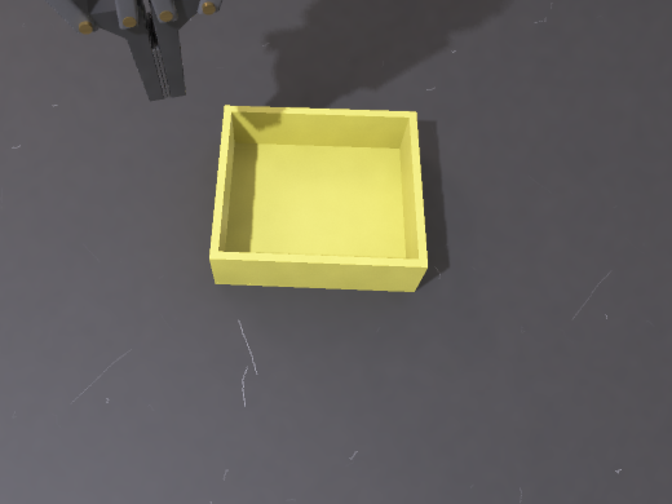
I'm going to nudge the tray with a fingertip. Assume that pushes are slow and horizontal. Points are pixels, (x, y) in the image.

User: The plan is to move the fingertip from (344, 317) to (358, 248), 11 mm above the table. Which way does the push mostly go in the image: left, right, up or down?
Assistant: up

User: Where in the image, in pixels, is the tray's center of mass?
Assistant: (316, 201)

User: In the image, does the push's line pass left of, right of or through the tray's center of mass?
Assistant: Right of it

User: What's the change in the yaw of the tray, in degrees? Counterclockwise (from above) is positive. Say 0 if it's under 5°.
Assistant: 17
